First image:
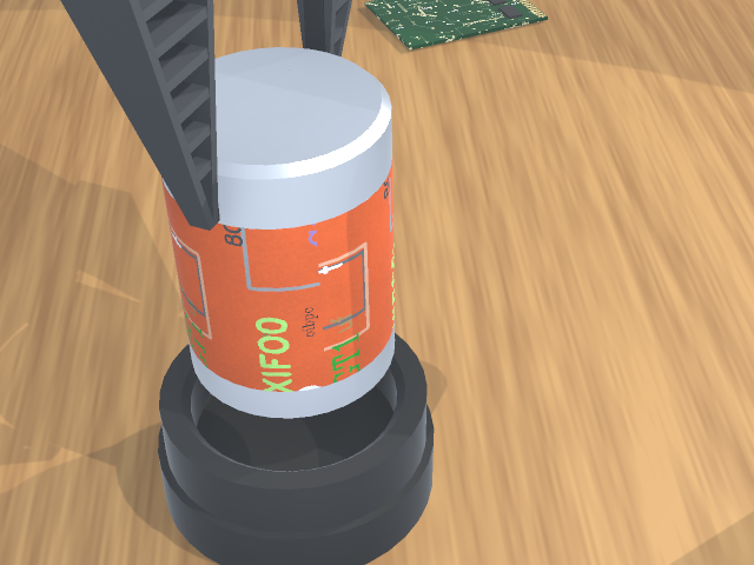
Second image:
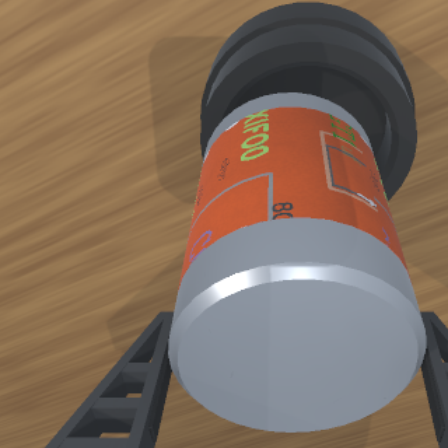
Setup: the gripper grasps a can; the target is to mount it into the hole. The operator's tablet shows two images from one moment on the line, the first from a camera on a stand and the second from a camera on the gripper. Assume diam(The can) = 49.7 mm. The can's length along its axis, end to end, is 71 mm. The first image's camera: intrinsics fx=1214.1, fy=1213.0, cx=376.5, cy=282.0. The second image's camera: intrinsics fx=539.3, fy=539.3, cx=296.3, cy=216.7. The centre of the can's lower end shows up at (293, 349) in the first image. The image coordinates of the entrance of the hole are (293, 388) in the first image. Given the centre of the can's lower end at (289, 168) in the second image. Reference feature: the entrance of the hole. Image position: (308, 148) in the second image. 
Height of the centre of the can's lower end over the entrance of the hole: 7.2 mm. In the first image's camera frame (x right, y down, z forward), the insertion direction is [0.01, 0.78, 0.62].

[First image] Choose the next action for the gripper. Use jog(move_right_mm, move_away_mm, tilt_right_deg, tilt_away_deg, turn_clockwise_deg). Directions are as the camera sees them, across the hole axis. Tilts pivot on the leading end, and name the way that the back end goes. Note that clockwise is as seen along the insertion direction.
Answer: jog(-0.7, -6.3, 1, 2, 0)
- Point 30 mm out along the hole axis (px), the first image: (287, 293)
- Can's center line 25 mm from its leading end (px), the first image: (287, 271)
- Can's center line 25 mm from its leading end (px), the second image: (291, 219)
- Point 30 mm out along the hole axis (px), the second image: (310, 207)
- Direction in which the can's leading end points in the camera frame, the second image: [-0.04, -0.60, 0.80]
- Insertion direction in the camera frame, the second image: [0.00, -0.61, 0.79]
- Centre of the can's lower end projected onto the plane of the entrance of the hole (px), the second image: (289, 155)
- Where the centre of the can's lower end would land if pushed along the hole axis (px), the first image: (295, 371)
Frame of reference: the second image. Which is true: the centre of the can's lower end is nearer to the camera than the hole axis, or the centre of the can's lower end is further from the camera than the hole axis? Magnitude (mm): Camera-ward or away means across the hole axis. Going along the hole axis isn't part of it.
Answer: 2.4 mm further
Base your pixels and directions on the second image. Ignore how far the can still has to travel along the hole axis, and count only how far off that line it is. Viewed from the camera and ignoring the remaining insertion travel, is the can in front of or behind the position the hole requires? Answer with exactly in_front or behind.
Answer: behind
